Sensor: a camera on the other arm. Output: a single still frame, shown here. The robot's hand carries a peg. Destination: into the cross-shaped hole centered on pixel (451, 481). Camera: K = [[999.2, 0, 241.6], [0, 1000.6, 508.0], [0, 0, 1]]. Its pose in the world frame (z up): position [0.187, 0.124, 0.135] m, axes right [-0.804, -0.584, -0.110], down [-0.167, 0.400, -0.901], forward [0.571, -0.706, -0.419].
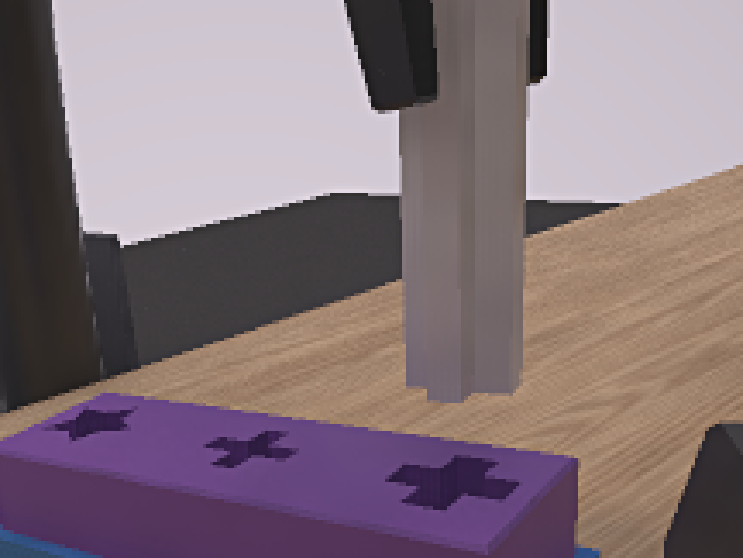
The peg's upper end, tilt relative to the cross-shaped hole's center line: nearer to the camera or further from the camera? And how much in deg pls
1.4° further
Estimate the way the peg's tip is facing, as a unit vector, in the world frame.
[0.00, 0.03, -1.00]
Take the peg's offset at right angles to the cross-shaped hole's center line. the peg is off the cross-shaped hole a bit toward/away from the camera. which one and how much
away, 29.2 mm
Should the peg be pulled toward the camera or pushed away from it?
pulled
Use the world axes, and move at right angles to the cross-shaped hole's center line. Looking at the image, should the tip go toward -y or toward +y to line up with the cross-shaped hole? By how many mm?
27.7 mm +y
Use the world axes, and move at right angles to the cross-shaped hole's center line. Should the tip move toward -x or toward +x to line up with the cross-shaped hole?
-x
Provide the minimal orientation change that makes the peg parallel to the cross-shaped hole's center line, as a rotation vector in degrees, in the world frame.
[-2, 0, 0]
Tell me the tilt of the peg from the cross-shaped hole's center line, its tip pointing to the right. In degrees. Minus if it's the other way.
-0.8
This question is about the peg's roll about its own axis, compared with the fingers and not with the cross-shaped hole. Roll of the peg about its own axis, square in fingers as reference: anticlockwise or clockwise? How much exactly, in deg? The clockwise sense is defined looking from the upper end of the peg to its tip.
23.5° anticlockwise
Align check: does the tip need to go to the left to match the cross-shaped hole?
Yes
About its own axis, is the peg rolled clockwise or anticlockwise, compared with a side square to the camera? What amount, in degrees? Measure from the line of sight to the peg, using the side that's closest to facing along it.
20.1° clockwise
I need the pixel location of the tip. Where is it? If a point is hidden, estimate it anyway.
[463, 385]
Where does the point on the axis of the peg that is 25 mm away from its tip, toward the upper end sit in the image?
[462, 280]
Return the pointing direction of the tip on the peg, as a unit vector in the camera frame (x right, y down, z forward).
[0.09, 0.91, 0.40]
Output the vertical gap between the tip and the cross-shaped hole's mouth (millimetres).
11.7
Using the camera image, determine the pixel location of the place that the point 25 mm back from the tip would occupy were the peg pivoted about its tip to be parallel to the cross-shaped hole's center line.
[461, 281]
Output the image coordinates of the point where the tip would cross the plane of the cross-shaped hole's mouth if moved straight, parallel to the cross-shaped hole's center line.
[463, 431]
